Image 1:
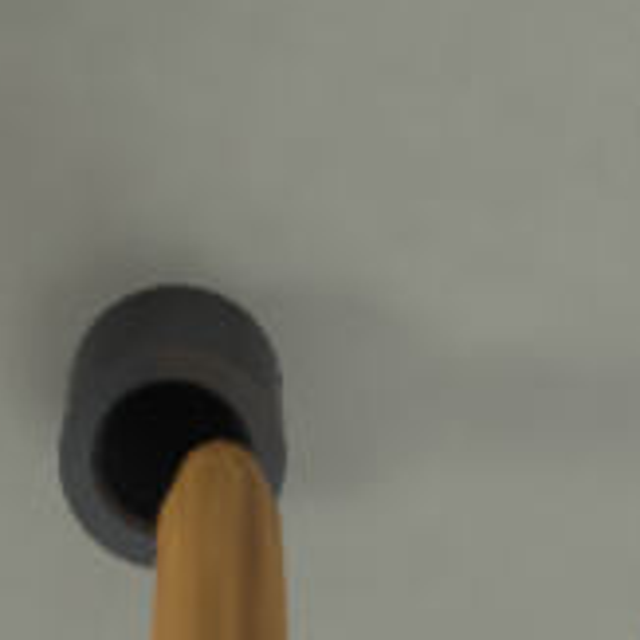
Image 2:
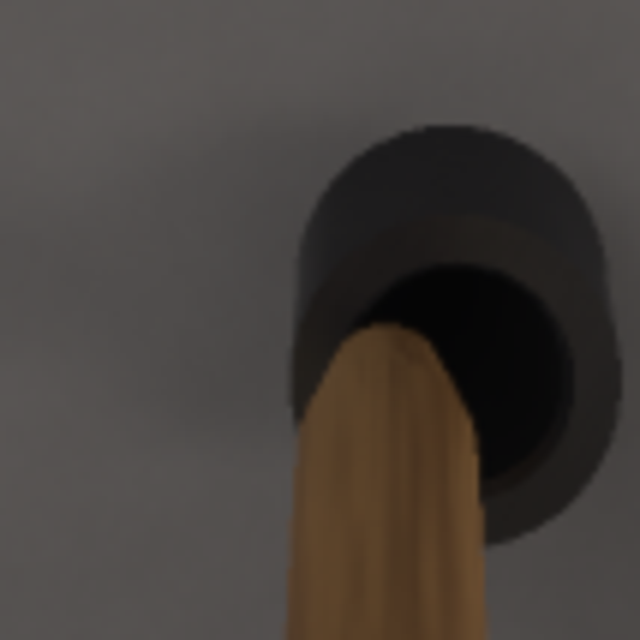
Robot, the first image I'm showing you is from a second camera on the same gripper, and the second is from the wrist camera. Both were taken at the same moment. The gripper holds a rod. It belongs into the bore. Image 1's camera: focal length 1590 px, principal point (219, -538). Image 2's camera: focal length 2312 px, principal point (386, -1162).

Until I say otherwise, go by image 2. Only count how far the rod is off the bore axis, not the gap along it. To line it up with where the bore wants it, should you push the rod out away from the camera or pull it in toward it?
Push out
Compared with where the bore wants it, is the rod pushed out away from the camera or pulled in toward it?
Pulled in
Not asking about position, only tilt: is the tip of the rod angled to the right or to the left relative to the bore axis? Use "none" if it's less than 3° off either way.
none
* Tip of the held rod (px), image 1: (220, 481)
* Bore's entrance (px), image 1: (172, 458)
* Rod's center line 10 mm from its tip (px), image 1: (220, 580)
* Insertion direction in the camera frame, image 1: [0.00, -0.02, 1.00]
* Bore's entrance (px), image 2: (455, 382)
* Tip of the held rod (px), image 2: (386, 384)
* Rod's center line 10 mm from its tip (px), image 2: (386, 526)
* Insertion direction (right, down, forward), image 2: [0.00, 0.02, 1.00]
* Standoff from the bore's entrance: 1 mm
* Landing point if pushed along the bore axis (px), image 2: (386, 366)
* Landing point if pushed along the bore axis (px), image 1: (220, 469)
